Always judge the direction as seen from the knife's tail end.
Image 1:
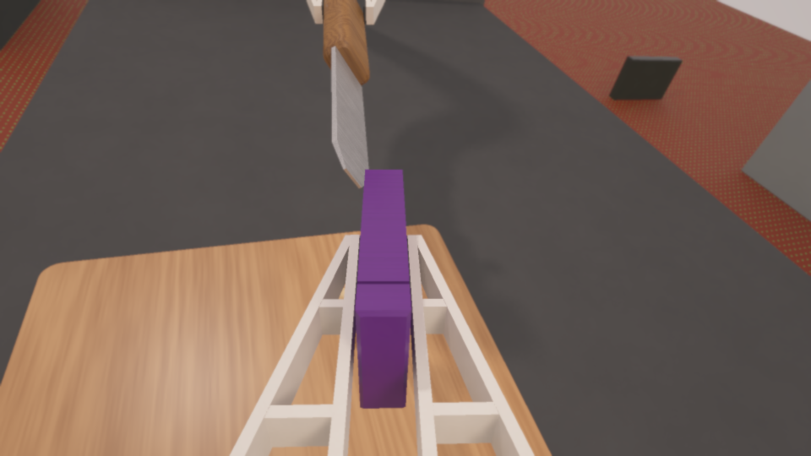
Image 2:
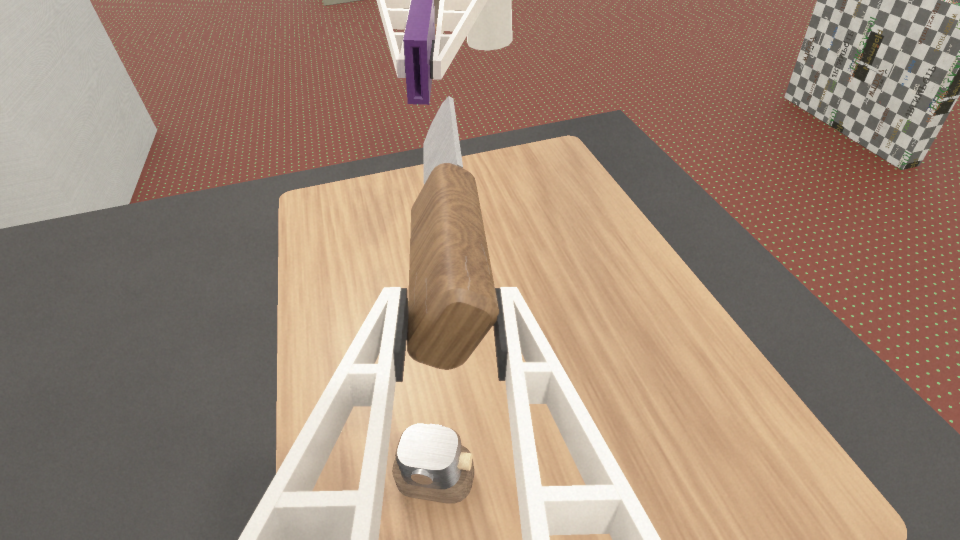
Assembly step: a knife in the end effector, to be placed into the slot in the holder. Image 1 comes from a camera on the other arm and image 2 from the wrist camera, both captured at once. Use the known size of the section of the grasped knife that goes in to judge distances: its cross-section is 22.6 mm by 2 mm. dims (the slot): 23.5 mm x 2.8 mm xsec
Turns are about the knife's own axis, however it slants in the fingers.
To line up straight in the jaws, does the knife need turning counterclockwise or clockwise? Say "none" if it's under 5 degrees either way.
Counterclockwise

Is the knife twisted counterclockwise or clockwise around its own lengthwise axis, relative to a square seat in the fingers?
Clockwise
